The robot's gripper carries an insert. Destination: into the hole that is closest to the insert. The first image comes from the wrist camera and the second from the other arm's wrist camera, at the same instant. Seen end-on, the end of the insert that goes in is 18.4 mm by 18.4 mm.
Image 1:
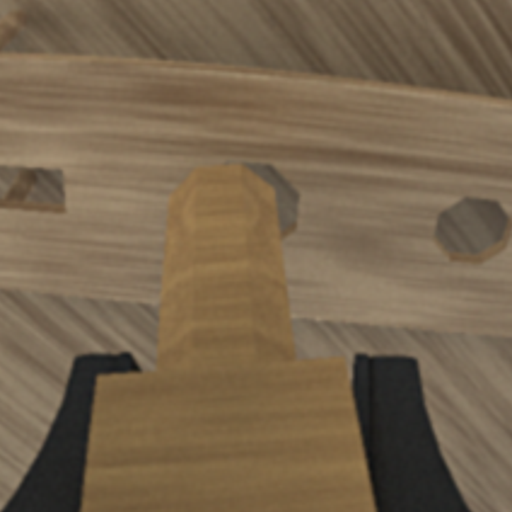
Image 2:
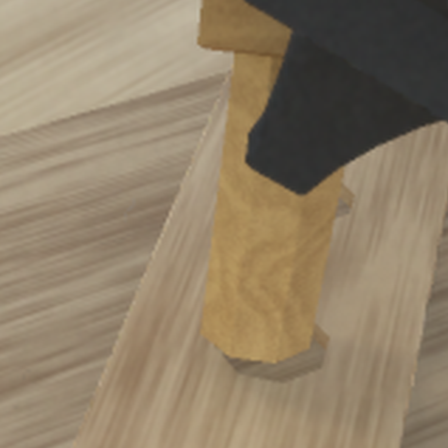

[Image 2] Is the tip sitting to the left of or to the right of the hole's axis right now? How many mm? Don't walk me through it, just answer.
Left, 3 mm

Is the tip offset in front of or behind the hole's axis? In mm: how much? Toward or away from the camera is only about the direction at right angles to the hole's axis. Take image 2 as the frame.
In front, 4 mm

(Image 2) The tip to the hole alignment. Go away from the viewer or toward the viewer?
Away

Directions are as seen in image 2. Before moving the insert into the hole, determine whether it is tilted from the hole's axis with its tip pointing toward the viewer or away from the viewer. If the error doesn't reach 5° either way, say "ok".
Toward

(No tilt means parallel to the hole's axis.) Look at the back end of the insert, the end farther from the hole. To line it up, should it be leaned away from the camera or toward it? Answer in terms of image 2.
Toward it
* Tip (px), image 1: (223, 210)
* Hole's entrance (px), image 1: (246, 207)
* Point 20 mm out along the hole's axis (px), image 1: (236, 271)
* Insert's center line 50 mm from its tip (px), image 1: (230, 423)
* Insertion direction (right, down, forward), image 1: [0.00, -0.62, 0.79]
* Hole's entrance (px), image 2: (271, 341)
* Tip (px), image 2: (256, 327)
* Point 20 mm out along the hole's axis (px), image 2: (285, 251)
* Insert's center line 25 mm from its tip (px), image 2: (277, 197)
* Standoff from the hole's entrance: 6 mm
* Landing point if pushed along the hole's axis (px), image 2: (252, 352)
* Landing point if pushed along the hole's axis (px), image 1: (226, 193)

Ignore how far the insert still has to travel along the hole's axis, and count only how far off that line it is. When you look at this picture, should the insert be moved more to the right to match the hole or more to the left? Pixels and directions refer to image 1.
right
